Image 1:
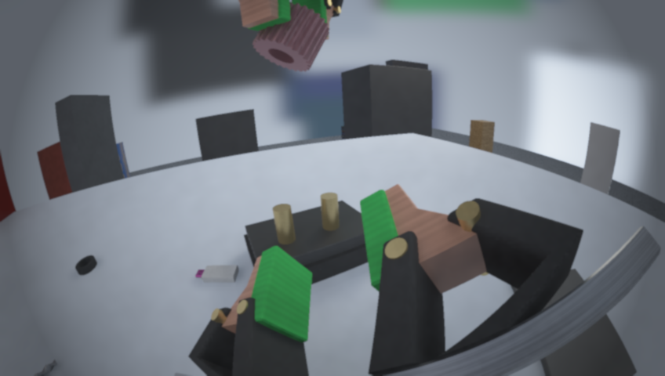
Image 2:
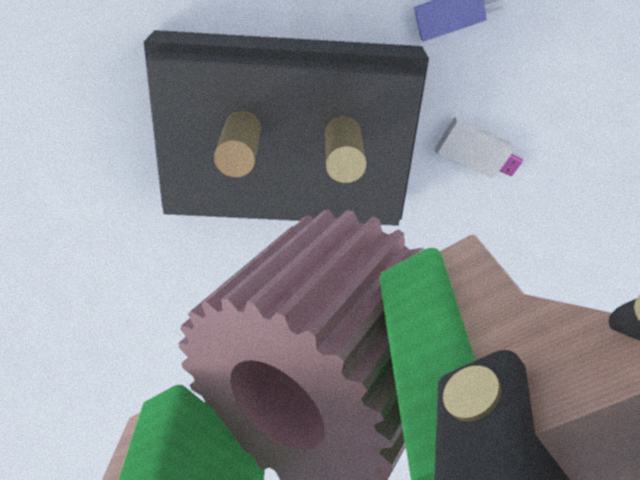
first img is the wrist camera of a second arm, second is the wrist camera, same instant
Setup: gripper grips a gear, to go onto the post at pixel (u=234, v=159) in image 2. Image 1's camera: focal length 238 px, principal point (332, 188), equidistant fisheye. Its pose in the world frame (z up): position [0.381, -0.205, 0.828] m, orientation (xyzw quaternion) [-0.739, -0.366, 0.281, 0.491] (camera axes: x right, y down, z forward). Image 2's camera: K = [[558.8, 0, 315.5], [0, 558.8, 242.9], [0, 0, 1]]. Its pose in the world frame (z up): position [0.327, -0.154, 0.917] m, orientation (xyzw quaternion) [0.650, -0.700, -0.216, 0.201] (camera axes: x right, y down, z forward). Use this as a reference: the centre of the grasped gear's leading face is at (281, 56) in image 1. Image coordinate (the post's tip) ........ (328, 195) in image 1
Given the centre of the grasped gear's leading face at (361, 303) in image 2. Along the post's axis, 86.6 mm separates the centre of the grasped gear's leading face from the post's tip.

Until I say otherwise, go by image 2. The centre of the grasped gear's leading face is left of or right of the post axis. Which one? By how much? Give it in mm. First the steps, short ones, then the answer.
Leading end at (361, 303), post at (234, 159)
Gap along the axis ≈ 86.6 mm
Pushed straight on, it lands at (340, 100)
Its miss has a component of 98.6 px right
Scale that way ≈ 3.49 px/mm
Offset = 98.6 / 3.49 = 28.3 mm
=> right, 28.3 mm

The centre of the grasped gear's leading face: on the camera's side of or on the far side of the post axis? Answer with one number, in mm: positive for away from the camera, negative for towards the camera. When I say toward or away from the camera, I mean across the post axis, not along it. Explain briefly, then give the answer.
Image 2: leading end at (361, 303), post at (234, 159)
Image 1: leading end at (281, 56), post at (328, 195)
Let g be the gap along the axis, d the offset away from image 2's camera, and s the offset to the right in image 2
s ≈ 28.3 mm
In image 2 it looks 15.3 mm out along the axis: 0.45 g + 0.88 d - 0.16 s = 15.3
In image 1 it looks 68.0 mm out along the axis: 0.92 g + 0.36 d - 0.14 s = 68.0
Solving: g = 86.8 mm, d = -21.8 mm
=> -21.8

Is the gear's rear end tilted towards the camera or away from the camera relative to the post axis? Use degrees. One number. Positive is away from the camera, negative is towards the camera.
5

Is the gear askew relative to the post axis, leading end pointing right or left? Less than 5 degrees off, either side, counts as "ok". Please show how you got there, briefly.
Leading end at (361, 303)
20 mm back along its center line: (287, 391)
If it were straight, that would be at (372, 410)
The difference has a component of 83.2 px left
At about 8.06 px/mm, that's 83.2 / 8.06 = 10.3 mm
Its rear end leans asin(10.3 / 20) = 31° that way, so its leading end points right
=> right
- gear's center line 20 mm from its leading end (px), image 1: (299, 25)
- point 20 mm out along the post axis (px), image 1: (327, 167)
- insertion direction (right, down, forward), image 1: [0.06, 0.93, 0.36]
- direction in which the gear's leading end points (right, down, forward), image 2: [0.52, -0.48, 0.70]
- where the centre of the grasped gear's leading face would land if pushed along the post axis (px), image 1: (297, 218)
